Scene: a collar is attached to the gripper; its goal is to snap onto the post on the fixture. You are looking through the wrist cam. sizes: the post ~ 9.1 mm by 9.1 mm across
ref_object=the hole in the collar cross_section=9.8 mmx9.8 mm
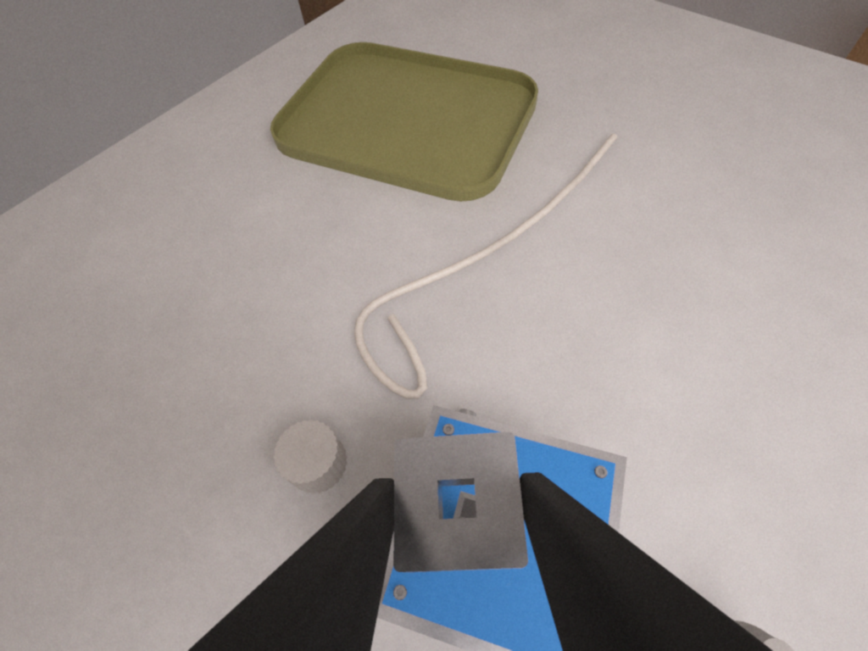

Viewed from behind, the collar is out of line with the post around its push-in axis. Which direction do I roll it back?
Clockwise
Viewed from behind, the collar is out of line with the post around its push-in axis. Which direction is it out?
Counterclockwise
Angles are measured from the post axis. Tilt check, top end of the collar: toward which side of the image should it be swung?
Right
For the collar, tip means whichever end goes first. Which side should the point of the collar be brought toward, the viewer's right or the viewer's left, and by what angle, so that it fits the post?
The viewer's left, 5°
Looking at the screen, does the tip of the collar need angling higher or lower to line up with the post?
Lower
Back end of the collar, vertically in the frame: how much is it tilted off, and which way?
3°, down
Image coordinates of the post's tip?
(471, 509)
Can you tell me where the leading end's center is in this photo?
(459, 503)
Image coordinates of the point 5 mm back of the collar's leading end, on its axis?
(458, 501)
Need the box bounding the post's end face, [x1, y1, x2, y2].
[460, 497, 482, 521]
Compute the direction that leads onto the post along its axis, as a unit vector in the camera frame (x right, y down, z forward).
[0.05, 0.51, 0.86]
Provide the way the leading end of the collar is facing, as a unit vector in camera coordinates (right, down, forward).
[0.14, 0.46, 0.88]
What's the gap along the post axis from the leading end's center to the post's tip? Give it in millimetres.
Can't tell exactly from nearly end-on: roughly 6 to 22 mm. A look from the side would settle it.
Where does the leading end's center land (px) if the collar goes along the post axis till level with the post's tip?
(460, 508)
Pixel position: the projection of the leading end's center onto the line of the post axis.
(471, 504)
